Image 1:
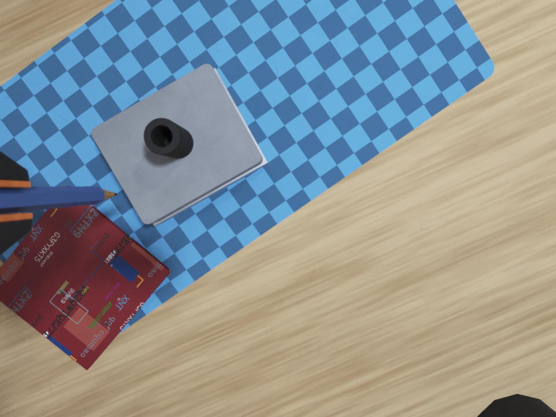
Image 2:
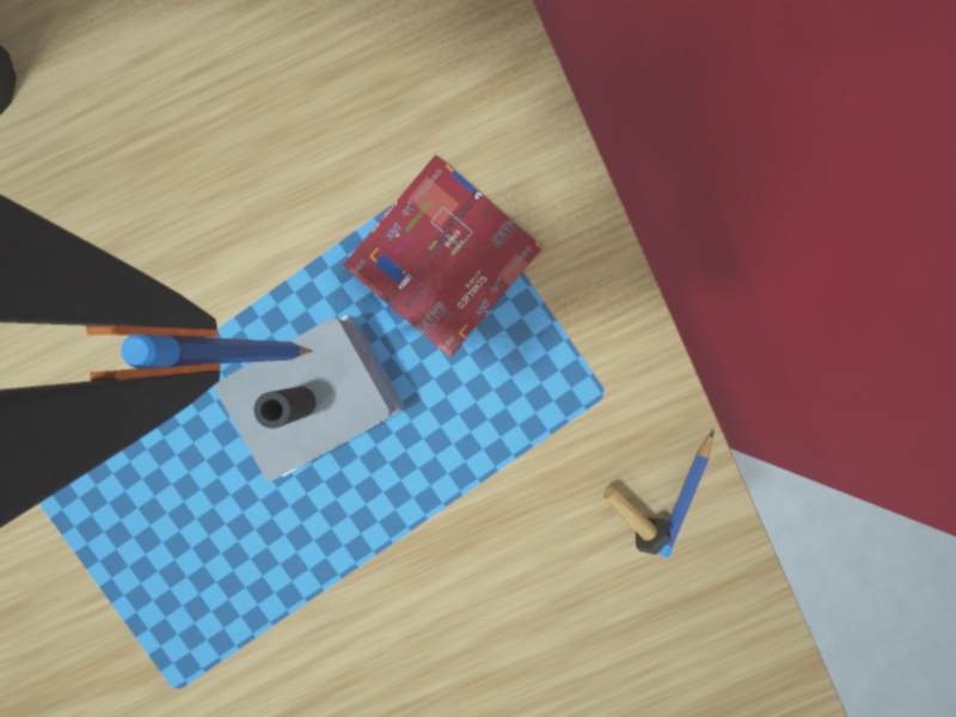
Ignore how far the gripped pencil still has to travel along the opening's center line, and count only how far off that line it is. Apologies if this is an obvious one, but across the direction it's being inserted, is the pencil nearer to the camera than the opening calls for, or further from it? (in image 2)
nearer

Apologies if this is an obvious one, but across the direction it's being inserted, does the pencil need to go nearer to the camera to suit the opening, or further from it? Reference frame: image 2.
further

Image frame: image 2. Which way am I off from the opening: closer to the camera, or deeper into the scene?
Closer to the camera.

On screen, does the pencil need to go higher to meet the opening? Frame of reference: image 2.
No

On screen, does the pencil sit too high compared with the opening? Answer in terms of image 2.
Yes
